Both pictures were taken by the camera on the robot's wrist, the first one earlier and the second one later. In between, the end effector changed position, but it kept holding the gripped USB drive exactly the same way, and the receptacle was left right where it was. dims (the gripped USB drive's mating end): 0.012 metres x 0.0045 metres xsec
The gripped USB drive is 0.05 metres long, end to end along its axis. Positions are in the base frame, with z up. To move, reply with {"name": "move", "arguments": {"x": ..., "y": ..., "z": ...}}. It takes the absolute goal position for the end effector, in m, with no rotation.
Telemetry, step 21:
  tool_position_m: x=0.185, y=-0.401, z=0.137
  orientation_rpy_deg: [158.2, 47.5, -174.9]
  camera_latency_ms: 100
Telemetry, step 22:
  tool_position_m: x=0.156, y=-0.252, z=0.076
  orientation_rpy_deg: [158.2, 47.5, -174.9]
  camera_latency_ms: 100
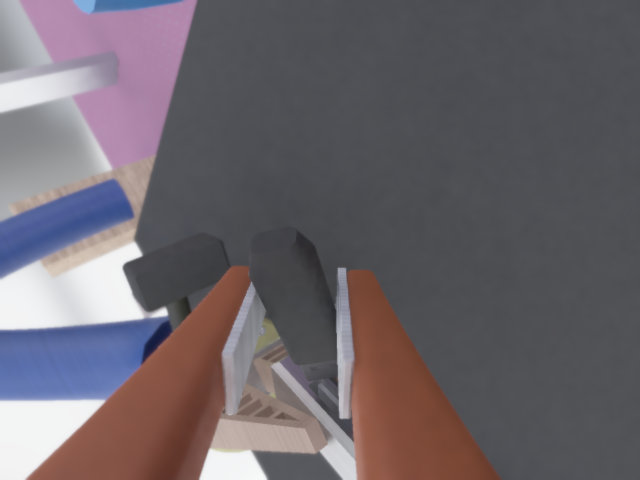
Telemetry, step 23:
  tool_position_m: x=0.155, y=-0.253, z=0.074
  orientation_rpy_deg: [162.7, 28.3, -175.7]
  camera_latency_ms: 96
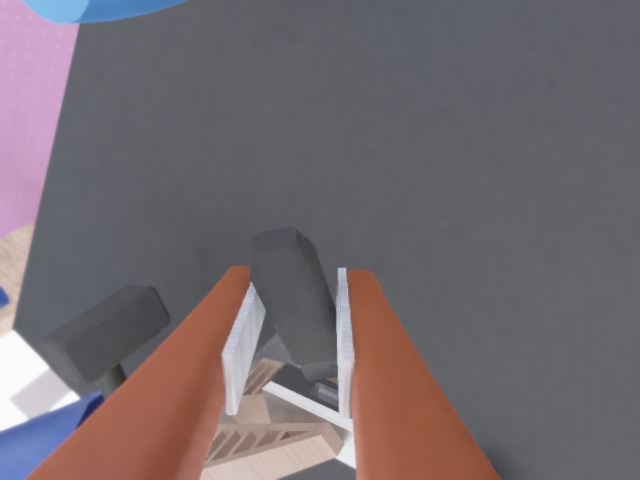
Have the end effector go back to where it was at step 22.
{"name": "move", "arguments": {"x": 0.156, "y": -0.252, "z": 0.076}}
